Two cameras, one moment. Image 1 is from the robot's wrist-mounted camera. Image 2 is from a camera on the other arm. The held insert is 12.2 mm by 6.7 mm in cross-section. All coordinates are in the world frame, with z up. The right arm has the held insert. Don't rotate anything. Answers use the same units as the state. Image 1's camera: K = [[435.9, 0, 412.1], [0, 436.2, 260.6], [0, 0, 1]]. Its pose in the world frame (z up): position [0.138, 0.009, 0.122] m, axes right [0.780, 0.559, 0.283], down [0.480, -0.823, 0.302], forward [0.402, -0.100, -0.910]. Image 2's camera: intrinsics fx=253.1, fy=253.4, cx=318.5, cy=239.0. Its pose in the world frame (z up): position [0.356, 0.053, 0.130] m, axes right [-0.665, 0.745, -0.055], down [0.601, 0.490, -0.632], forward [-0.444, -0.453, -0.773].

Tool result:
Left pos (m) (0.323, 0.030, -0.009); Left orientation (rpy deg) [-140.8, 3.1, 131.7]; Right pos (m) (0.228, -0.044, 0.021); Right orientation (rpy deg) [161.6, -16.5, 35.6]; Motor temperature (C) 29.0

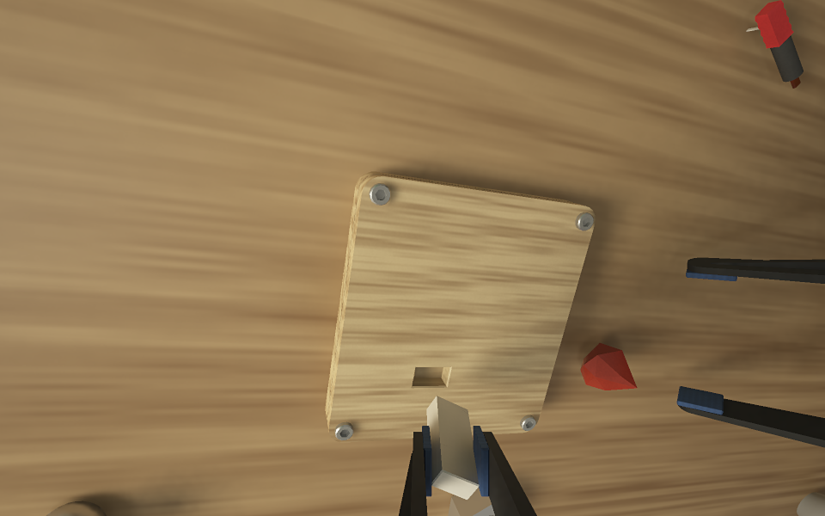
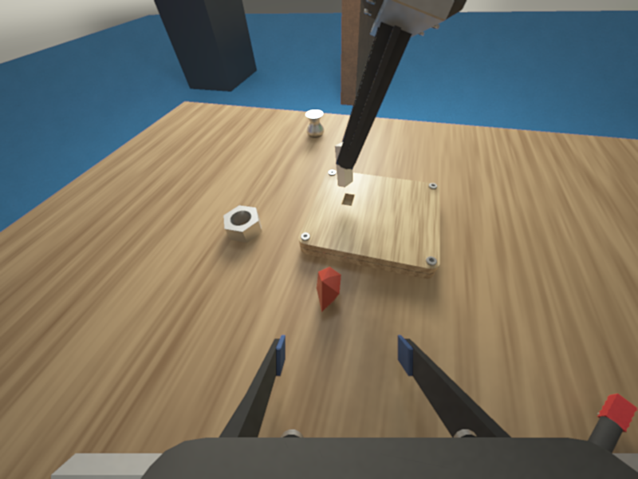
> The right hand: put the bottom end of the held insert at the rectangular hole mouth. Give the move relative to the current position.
(-0.002, 0.002, -0.015)
